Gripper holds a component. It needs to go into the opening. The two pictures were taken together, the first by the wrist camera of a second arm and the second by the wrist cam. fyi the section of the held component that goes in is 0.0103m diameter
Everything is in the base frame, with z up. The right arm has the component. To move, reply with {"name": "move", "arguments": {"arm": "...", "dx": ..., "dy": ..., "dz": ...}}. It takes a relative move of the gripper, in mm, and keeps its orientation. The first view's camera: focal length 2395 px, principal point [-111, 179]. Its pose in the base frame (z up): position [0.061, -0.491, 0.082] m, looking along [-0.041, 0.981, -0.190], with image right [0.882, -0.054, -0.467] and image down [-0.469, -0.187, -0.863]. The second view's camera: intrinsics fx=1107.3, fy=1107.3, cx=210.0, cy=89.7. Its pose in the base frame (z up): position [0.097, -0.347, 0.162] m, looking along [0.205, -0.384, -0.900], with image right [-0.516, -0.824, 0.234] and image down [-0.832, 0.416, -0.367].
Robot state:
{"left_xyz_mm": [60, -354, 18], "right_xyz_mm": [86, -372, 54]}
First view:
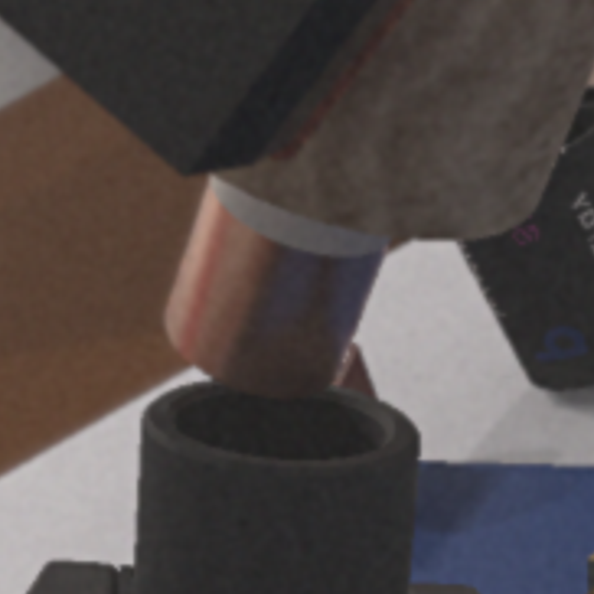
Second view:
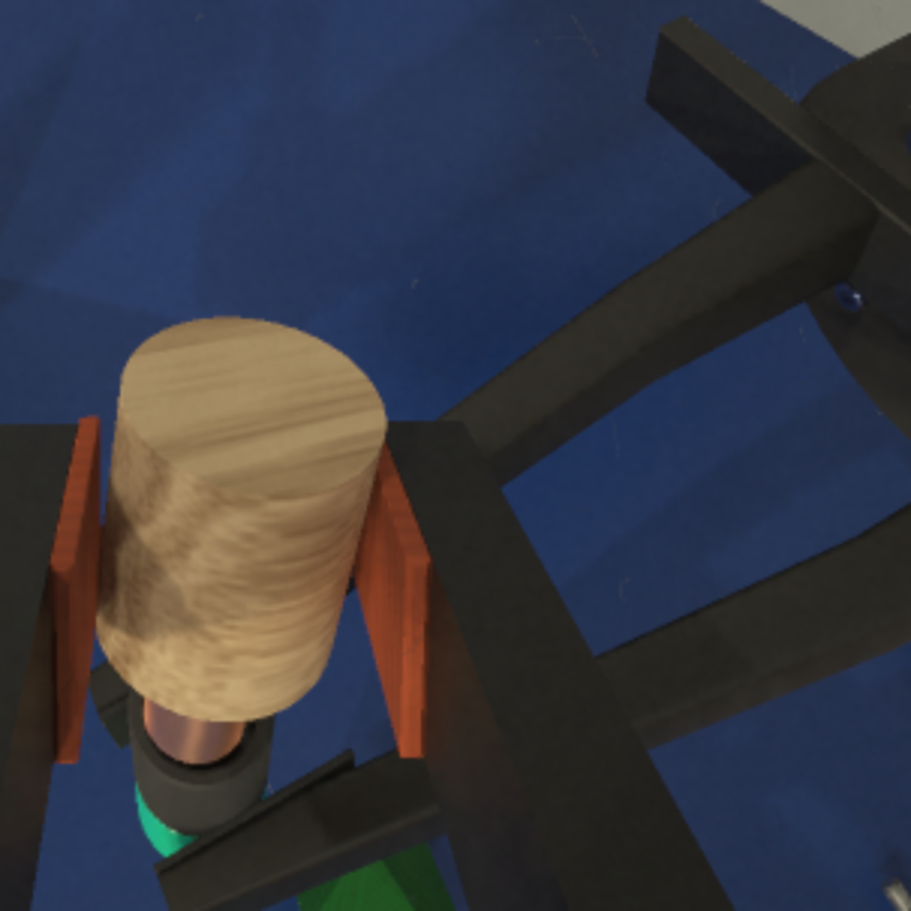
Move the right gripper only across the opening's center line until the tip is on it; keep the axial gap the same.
{"name": "move", "arguments": {"arm": "right", "dx": 1, "dy": -2, "dz": -1}}

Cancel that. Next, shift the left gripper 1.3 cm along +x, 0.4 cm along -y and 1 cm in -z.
{"name": "move", "arguments": {"arm": "left", "dx": 13, "dy": -4, "dz": -10}}
